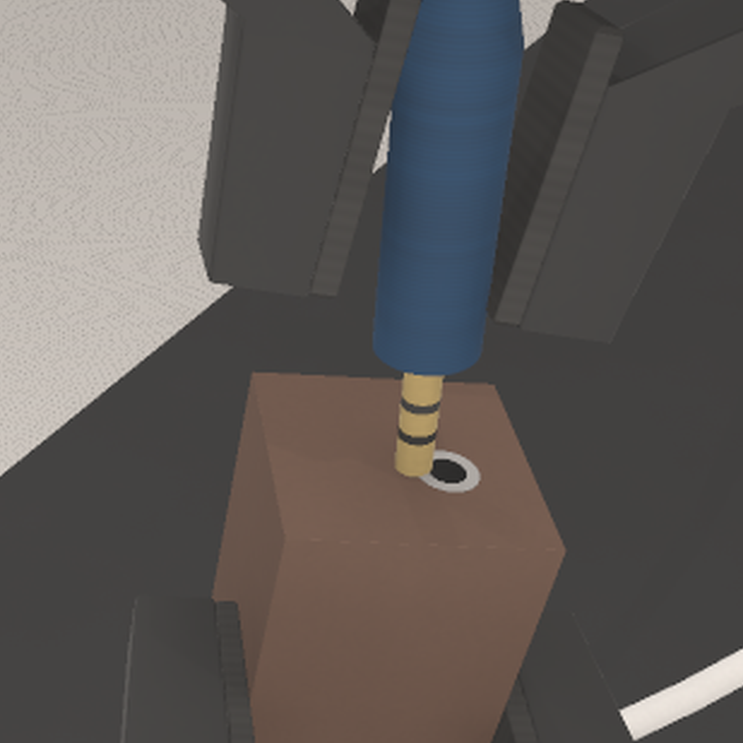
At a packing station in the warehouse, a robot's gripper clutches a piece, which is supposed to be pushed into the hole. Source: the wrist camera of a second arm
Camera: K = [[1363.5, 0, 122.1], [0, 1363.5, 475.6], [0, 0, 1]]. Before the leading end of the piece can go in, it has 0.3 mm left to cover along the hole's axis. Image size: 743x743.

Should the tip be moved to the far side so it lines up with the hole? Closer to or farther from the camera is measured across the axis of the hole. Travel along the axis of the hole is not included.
yes

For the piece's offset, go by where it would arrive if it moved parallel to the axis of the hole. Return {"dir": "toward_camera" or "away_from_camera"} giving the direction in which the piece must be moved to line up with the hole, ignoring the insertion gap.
{"dir": "away_from_camera"}

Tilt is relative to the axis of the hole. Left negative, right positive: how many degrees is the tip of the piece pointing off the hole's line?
7°

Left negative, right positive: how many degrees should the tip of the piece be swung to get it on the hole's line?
-7°
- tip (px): (413, 469)
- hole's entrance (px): (446, 471)
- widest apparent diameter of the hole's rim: 41 px
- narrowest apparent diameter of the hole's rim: 24 px
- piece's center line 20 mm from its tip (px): (433, 287)
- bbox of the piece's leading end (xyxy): [400, 461, 426, 477]
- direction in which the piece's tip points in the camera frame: [0.05, 0.78, 0.62]
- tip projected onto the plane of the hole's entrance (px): (412, 472)
